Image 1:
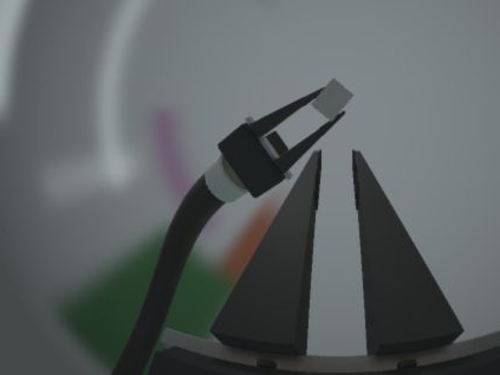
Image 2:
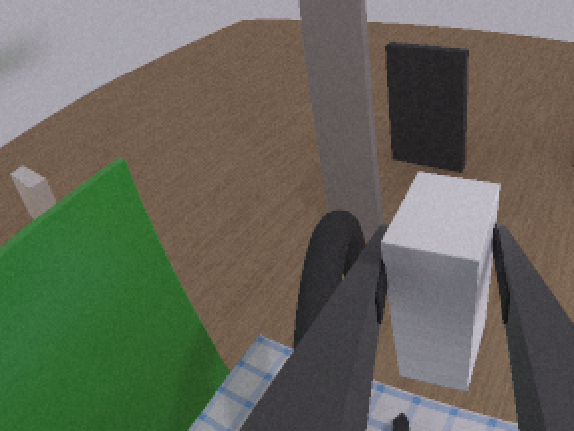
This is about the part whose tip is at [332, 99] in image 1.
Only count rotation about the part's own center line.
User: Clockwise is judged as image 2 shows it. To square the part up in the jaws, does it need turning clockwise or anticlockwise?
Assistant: Anticlockwise
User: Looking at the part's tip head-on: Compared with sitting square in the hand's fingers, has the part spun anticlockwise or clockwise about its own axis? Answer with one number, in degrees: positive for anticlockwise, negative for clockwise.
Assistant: 15
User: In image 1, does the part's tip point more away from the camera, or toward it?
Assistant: Toward
